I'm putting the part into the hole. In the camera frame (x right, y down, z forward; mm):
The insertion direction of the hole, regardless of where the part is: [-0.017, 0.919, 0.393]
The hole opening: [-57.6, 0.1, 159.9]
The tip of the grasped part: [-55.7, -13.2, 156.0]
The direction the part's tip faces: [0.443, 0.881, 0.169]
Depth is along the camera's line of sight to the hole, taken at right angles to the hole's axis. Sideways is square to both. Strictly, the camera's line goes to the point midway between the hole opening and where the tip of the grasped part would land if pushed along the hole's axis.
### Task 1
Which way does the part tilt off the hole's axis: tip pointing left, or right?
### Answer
Right

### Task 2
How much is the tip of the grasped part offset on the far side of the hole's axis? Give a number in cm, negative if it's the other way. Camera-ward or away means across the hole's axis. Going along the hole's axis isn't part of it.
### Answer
+0.10

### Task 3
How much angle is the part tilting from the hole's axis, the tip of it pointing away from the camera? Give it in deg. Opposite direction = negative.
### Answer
-21.4

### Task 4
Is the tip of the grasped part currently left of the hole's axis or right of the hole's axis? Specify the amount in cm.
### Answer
0.21 cm right
